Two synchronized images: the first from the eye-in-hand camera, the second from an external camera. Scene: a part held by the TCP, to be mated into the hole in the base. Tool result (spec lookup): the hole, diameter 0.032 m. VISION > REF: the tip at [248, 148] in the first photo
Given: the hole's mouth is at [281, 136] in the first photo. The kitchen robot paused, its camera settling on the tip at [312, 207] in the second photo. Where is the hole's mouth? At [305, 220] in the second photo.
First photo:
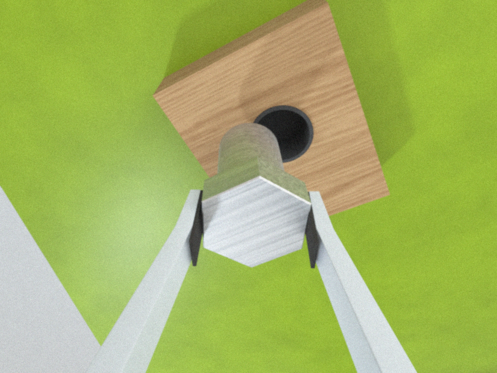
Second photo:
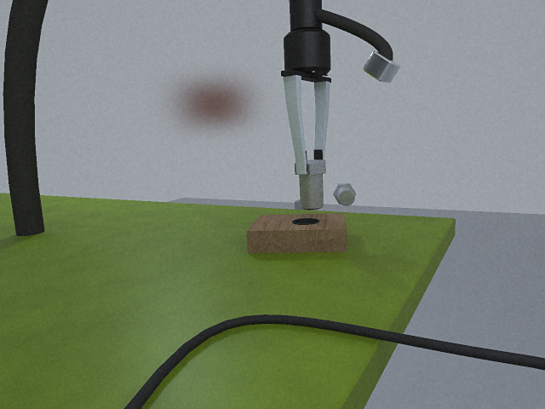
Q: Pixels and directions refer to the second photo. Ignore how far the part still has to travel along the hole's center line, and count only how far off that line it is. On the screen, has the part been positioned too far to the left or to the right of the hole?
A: It has been positioned too far to the right.
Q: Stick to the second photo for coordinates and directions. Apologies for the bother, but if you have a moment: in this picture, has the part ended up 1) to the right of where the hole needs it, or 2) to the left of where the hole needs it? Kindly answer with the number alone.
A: 1
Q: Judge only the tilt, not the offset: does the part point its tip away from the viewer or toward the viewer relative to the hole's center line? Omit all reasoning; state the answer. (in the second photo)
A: Away
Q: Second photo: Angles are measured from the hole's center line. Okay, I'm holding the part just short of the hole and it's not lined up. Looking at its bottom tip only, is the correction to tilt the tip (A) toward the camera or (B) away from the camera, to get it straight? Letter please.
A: A
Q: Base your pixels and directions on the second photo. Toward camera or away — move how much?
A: 16.0 mm toward the camera.
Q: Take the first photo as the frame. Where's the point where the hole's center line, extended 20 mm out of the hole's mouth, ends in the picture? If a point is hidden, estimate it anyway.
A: [284, 154]
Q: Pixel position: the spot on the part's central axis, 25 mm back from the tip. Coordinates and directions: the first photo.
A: [250, 174]
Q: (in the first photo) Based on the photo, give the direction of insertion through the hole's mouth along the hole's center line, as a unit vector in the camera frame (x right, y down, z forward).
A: [0.01, -0.59, 0.81]
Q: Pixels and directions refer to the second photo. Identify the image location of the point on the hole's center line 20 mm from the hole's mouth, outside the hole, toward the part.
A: [304, 206]
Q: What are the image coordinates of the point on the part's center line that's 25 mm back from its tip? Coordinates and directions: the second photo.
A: [311, 189]
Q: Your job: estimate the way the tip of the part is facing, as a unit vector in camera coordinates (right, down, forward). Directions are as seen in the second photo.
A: [0.06, 0.97, 0.24]
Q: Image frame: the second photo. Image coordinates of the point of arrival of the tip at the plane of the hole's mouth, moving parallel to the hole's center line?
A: [312, 218]
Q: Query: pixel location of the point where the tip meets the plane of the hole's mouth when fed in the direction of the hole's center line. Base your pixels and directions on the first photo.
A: [248, 135]
